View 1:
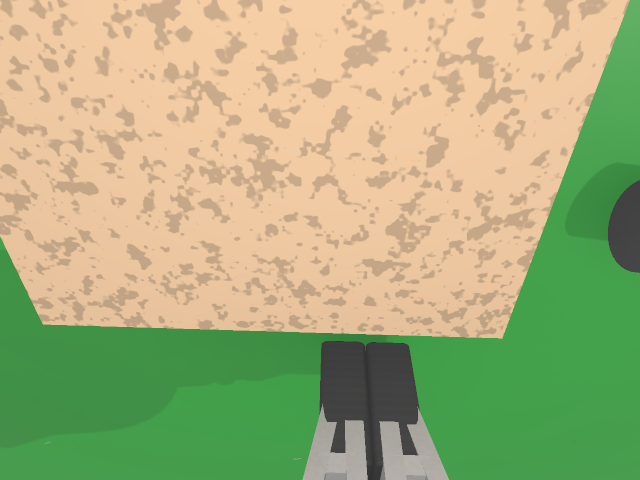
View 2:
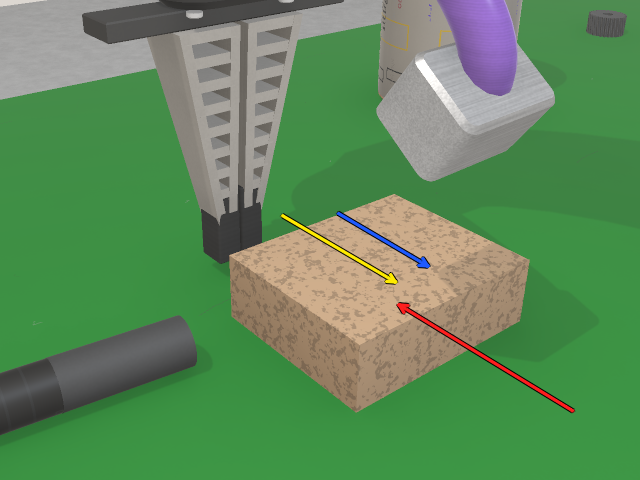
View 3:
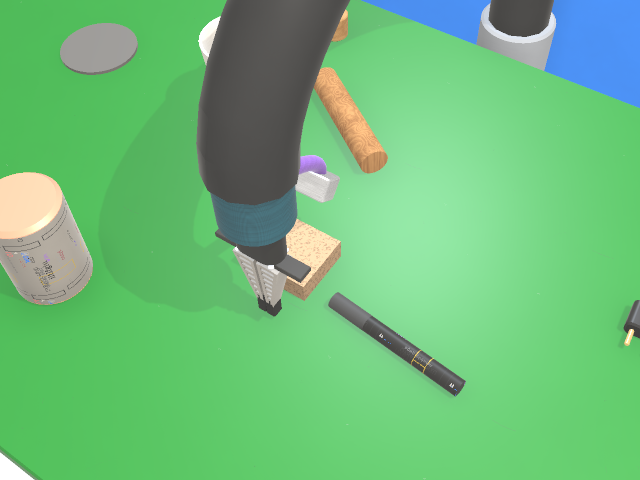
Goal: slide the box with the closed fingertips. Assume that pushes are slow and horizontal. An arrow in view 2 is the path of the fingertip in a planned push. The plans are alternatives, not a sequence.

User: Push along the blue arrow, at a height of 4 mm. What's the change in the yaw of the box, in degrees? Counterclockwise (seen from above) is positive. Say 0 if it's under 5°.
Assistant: -23

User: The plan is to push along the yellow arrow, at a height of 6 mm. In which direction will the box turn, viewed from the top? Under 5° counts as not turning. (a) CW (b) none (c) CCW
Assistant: a
